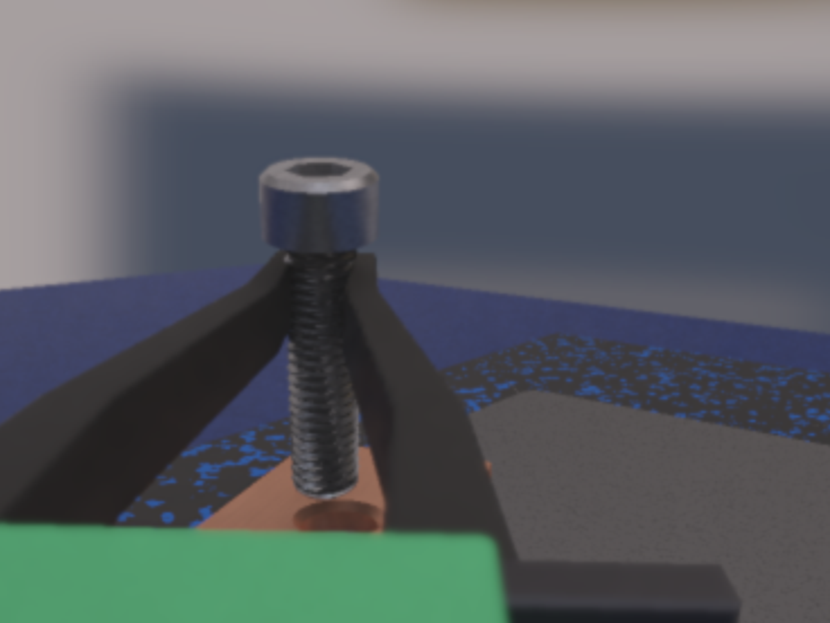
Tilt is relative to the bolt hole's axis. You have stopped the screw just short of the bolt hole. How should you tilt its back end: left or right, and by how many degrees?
Right, 2°
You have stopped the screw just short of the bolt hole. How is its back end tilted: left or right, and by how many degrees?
Left, 2°
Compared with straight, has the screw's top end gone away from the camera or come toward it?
Toward
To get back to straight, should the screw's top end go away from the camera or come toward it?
Away
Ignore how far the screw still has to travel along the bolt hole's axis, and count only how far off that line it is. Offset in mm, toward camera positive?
-8.3 mm
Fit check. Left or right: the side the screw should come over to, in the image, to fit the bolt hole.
Right
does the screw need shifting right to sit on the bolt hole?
yes
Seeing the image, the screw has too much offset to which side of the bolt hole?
The left
